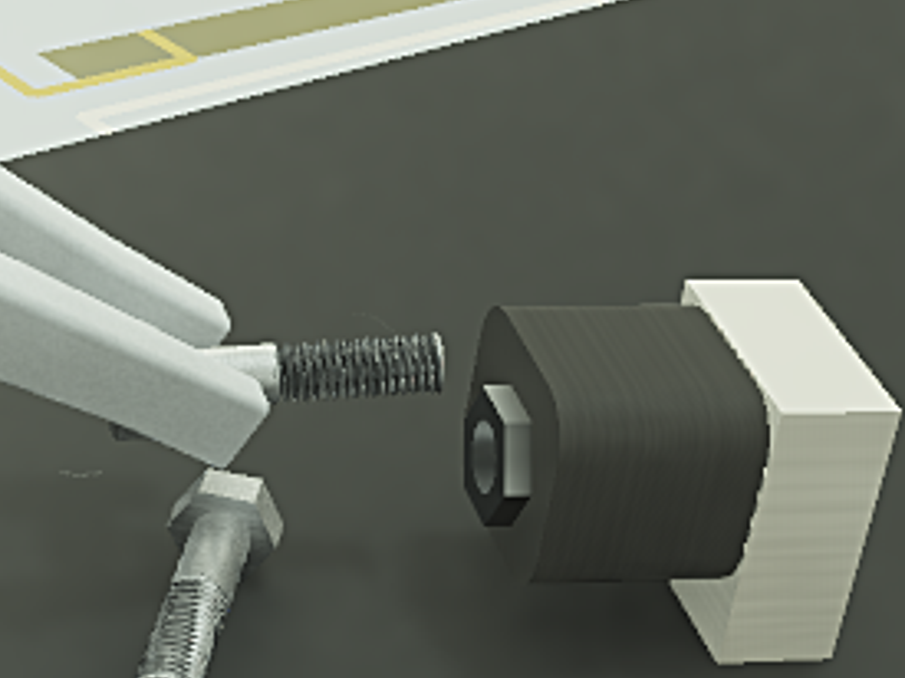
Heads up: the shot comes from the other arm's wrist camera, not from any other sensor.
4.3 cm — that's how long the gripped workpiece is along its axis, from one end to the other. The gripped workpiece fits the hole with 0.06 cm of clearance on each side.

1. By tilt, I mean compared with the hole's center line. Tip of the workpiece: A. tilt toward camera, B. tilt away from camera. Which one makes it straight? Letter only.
B

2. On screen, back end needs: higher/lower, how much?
Higher, 3.0°

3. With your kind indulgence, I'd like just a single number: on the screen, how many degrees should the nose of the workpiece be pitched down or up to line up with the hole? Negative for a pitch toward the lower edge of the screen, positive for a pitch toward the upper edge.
-3.0°

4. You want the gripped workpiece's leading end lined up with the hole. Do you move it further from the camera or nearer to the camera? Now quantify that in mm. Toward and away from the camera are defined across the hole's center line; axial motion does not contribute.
8.9 mm nearer

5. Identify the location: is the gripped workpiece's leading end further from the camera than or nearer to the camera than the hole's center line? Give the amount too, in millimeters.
8.9 mm further
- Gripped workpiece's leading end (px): (439, 363)
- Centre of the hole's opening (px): (484, 456)
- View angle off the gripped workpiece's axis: 81.6°
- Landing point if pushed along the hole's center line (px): (460, 363)
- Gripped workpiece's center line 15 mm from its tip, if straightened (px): (328, 364)
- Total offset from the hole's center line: 14.9 mm
